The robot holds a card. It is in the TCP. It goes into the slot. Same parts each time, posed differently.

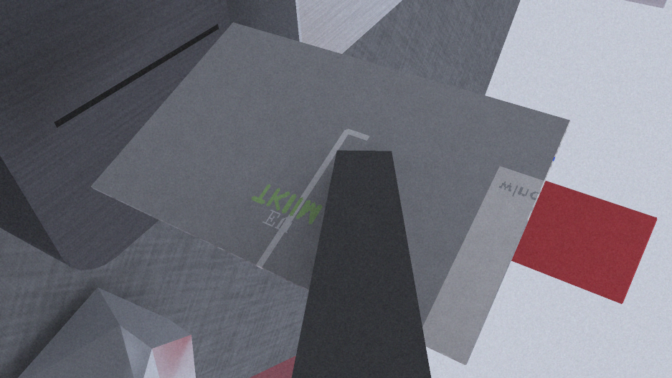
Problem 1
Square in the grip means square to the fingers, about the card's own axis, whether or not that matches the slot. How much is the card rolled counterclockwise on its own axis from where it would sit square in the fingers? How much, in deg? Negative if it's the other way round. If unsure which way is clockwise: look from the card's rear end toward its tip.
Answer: 16.7
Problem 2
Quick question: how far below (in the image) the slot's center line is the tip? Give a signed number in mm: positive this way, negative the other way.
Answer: 4.9
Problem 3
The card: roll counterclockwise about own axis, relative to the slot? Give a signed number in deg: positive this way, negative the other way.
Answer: 16.7
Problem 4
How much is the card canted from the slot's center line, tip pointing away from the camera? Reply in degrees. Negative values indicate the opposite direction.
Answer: 0.0

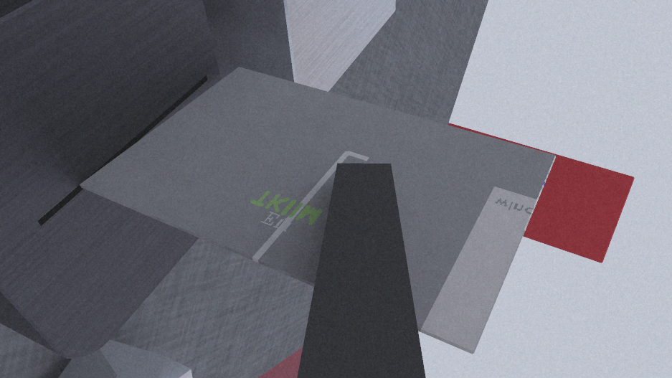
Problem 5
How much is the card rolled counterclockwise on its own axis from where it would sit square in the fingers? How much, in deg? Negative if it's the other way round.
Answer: 0.0
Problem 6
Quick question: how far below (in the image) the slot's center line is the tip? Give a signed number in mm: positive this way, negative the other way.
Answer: -7.5
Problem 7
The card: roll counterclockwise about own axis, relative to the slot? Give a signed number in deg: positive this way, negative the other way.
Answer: -3.4
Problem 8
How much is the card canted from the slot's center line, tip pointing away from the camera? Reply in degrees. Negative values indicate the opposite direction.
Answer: 3.5

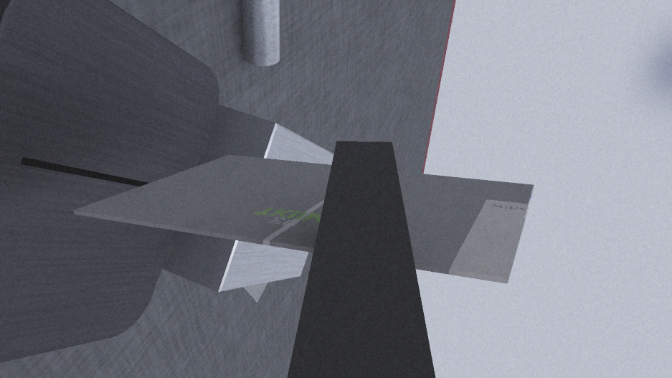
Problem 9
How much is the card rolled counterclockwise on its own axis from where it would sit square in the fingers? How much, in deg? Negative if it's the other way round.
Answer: -24.5
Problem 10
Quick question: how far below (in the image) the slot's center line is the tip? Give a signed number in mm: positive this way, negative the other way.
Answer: -4.2
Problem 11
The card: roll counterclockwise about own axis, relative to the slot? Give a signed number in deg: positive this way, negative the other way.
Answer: 23.4
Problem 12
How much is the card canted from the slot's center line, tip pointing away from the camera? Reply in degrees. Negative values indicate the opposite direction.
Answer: 7.4

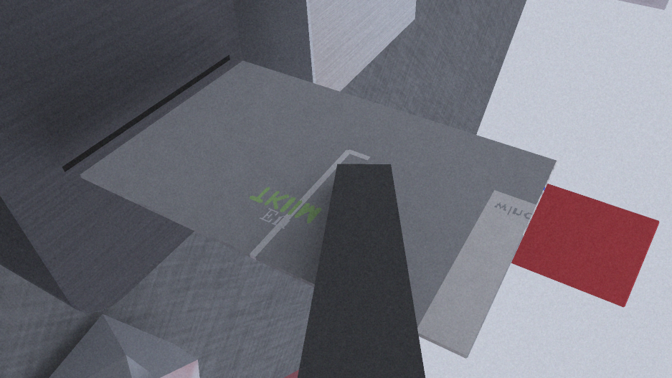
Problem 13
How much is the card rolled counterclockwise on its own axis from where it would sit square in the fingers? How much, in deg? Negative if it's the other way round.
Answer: 0.0
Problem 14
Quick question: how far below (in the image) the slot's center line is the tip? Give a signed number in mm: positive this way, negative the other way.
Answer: 0.0
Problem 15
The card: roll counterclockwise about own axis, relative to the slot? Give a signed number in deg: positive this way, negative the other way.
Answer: 0.0
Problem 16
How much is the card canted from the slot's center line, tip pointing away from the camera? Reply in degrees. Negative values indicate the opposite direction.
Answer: 0.0

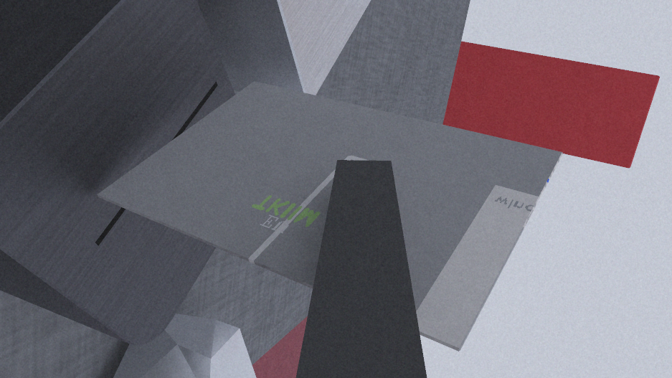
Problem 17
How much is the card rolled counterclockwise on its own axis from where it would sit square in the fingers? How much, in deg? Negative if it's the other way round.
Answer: 0.5
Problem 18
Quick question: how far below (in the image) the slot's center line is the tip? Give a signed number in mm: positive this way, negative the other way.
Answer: -7.3
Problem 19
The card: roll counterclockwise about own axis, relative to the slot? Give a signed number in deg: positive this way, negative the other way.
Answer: -13.1
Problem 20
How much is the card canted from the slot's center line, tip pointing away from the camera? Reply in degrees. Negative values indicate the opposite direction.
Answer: 9.7
